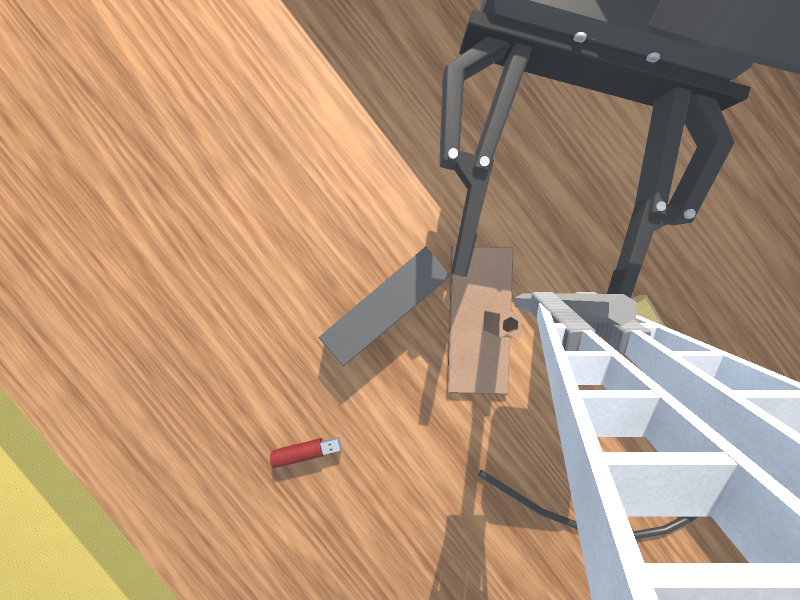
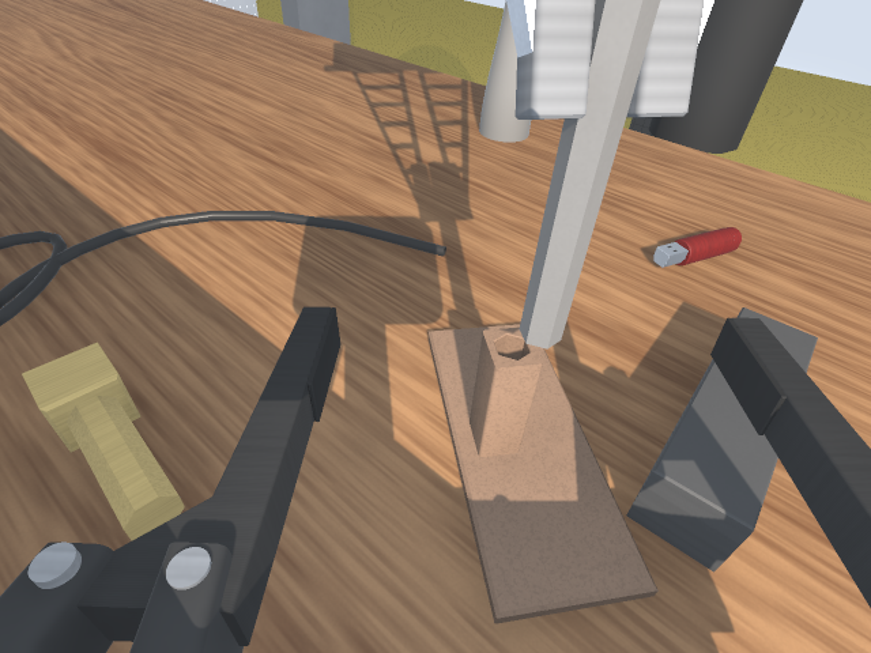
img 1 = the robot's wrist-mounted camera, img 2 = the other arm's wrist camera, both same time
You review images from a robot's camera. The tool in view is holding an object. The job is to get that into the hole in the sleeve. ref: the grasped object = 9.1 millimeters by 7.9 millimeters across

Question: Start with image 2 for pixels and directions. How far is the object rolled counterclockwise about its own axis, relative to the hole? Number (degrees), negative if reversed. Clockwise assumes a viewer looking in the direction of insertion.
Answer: 1
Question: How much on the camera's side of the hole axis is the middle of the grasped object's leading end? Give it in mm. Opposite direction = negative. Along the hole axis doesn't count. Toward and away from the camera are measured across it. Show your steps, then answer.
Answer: Image 2: tip at (539, 334), hole at (512, 346)
Image 1: tip at (522, 302), hole at (510, 325)
Let g be the gap along the axis, d the offset away from image 2's camera, and s the offset to the right in image 2
s ≈ 5.6 mm
In image 2 it looks 3.7 mm out along the axis: 0.74 g + 0.68 d - 0.02 s = 3.7
In image 1 it looks -13.3 mm across the axis (down is positive): 0.98 d - 0.19 s = -13.3
Solving: g = 16.6 mm, d = -12.5 mm
=> 12.5
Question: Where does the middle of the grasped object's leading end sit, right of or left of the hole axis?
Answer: Right
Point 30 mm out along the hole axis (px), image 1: (529, 331)
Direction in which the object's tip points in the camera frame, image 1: [0.00, -0.04, 1.00]
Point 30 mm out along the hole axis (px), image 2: (533, 246)
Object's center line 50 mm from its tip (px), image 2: (601, 89)
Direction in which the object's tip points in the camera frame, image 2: [-0.05, 0.75, 0.66]
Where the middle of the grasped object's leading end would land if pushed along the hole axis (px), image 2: (526, 386)
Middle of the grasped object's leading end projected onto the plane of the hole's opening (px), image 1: (512, 301)
